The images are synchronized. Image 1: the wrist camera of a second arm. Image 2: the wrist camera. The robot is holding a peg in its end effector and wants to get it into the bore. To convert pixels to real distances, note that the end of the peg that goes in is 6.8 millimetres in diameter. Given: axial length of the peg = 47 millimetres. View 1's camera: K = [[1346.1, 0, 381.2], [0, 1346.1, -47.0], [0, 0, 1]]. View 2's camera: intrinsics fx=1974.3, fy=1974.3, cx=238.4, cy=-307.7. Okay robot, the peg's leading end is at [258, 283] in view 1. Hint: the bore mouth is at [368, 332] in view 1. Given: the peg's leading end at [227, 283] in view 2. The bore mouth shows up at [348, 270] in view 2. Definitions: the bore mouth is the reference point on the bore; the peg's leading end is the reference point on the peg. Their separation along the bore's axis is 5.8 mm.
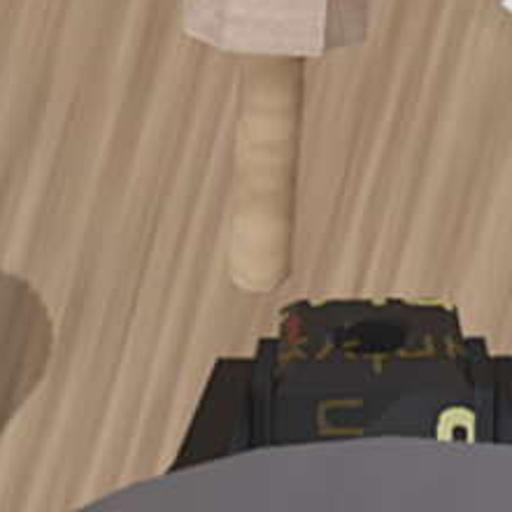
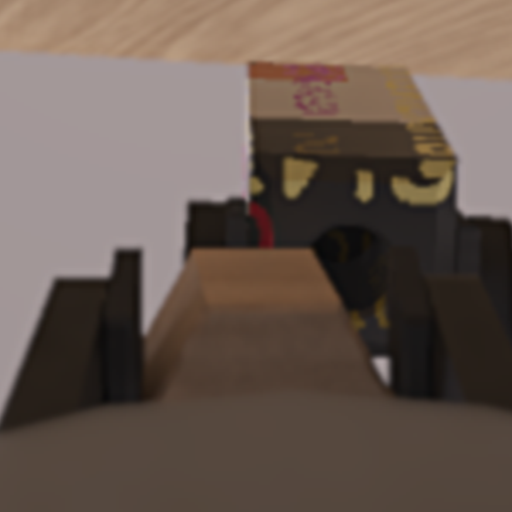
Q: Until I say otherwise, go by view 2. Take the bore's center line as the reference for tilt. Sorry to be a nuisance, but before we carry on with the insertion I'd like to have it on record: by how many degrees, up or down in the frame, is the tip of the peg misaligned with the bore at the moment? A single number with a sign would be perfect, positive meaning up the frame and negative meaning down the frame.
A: -3°

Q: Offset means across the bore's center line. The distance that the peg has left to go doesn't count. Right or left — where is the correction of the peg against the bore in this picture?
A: Right

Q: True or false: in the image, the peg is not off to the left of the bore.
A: False

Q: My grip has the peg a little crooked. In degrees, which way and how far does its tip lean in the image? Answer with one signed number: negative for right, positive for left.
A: 4°

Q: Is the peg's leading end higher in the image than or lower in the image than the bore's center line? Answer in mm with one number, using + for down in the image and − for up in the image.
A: 0
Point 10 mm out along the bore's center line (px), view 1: [368, 244]
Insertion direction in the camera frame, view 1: [0.00, 0.98, 0.18]
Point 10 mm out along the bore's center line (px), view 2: [355, 298]
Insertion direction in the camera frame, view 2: [0.00, 0.04, 1.00]
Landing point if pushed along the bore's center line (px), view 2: [227, 267]
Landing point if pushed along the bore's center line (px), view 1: [259, 334]
